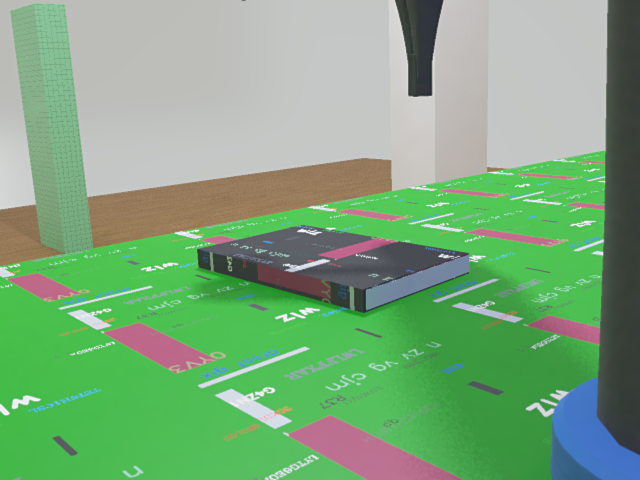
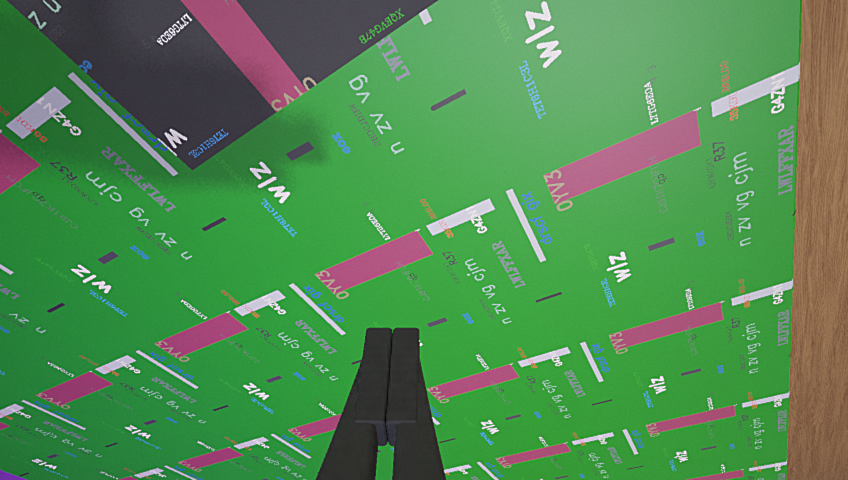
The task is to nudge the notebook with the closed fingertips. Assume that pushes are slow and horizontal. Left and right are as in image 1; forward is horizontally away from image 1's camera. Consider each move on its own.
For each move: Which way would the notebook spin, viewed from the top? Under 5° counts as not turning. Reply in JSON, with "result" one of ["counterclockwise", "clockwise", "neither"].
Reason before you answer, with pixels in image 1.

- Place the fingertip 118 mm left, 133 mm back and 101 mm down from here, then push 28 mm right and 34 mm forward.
Center of mass: (327, 260)
Path: (253, 284) to (302, 267)
Looking along the push, its line passes 2 mm left of the center of mass.
That leaves almost no lever to turn it.
Answer: {"result": "neither"}

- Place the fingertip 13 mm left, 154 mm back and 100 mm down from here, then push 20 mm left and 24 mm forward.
Center of mass: (327, 260)
Path: (437, 285) to (396, 275)
The line of the push goes through the center of mass.
That leaves almost no lever to turn it.
Answer: {"result": "neither"}

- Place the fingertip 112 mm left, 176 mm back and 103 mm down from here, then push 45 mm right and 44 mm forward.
Center of mass: (327, 260)
Path: (255, 310) to (339, 283)
Looking along the push, its line passes 40 mm right of the center of mass.
Pushing on the right turns it counterclockwise.
Answer: {"result": "counterclockwise"}
